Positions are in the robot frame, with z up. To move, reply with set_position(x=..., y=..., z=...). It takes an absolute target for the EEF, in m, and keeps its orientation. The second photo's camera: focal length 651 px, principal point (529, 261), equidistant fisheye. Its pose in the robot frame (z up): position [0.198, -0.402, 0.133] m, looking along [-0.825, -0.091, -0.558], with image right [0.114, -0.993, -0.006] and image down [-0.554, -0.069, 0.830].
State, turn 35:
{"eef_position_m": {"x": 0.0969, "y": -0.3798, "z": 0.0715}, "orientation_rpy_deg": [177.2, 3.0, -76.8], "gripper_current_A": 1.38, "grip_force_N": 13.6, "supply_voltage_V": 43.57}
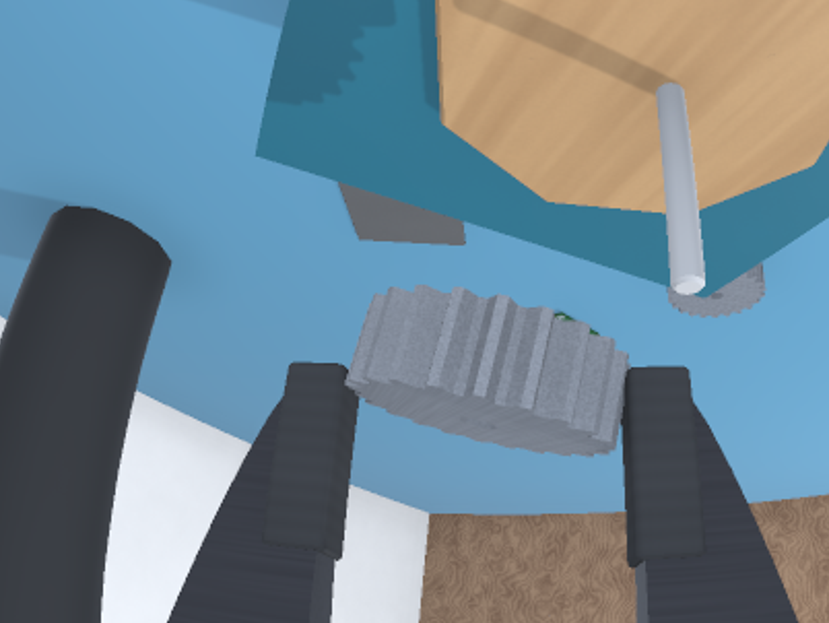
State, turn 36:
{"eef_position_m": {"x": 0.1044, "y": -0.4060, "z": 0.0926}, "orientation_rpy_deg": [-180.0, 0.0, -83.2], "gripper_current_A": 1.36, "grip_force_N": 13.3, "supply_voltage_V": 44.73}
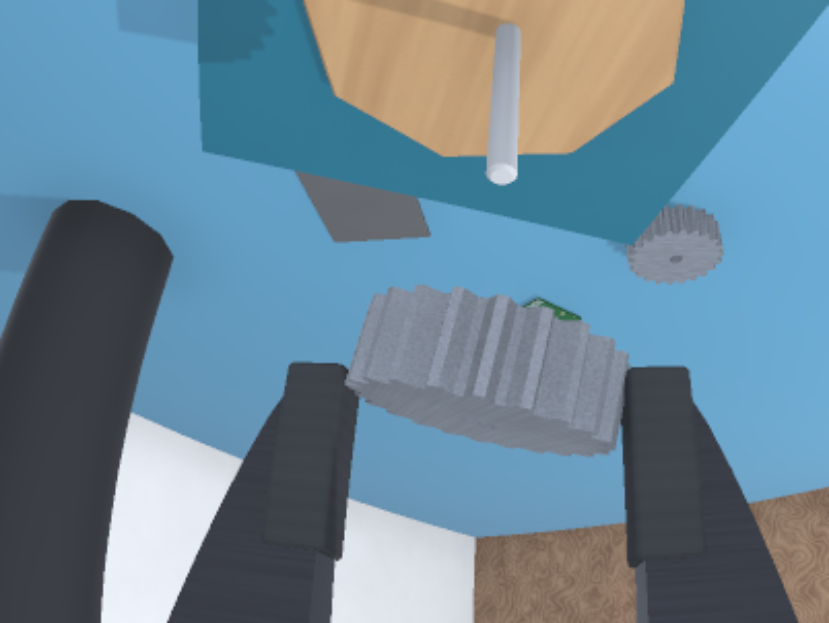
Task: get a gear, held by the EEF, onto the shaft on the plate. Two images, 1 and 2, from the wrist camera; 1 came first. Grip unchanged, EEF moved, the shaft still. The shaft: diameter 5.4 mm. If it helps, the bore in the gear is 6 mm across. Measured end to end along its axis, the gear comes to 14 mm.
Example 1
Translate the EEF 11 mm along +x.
set_position(x=0.1154, y=-0.4060, z=0.0926)
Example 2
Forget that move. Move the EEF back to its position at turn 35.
set_position(x=0.0969, y=-0.3798, z=0.0715)
